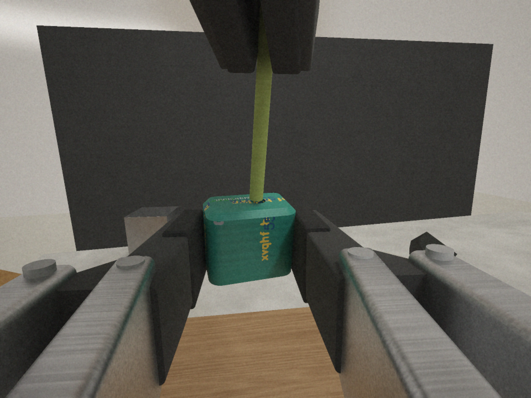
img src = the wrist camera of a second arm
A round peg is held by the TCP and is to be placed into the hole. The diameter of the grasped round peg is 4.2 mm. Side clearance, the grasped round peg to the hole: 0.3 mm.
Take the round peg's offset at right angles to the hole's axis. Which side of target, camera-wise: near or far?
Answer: Near.

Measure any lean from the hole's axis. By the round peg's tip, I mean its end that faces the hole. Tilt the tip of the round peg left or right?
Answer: Right

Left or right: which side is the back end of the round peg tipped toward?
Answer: Right

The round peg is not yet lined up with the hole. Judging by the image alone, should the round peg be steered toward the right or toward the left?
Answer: Toward the right

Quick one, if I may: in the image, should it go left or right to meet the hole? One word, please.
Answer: right

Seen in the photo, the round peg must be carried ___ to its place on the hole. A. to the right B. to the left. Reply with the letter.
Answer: A
